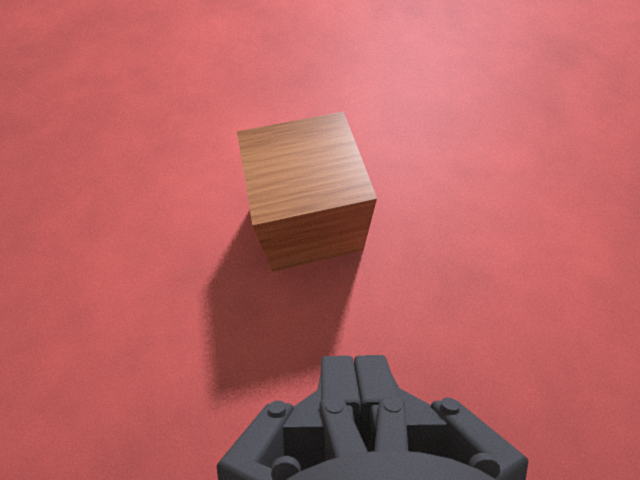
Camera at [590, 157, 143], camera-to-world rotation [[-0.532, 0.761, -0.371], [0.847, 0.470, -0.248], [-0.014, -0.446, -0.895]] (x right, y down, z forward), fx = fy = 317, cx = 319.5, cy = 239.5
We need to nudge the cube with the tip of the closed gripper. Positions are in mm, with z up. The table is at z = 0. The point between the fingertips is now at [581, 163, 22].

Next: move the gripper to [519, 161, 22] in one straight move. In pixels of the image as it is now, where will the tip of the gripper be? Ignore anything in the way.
[422, 244]

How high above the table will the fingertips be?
22 mm

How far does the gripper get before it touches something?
All the way
